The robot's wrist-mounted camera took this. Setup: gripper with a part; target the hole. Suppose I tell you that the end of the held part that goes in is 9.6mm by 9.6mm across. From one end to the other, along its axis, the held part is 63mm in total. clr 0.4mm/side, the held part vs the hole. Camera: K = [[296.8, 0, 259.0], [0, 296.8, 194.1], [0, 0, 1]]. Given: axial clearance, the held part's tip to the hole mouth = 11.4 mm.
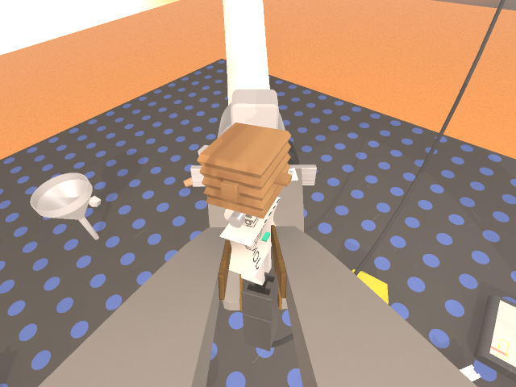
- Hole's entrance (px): (261, 282)
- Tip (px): (256, 273)
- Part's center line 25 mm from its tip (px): (253, 232)
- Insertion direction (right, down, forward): [0.00, 0.80, 0.61]
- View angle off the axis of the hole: 36°
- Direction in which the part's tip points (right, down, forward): [0.04, 0.78, 0.62]
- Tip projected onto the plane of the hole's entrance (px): (256, 289)

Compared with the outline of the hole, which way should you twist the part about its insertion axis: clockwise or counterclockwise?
Twist it counterclockwise.

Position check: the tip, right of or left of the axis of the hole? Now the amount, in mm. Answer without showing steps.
1.9 mm left

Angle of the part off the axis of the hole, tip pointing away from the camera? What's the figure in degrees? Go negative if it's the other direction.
+1

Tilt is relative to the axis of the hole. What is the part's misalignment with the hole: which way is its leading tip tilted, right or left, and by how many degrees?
Right, 2 degrees

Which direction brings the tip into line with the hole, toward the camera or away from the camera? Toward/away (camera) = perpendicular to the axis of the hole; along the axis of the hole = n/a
Away

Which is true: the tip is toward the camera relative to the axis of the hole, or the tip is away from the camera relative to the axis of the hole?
Toward

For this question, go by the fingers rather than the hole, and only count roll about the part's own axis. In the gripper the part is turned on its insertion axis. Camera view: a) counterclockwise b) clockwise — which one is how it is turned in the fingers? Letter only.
b
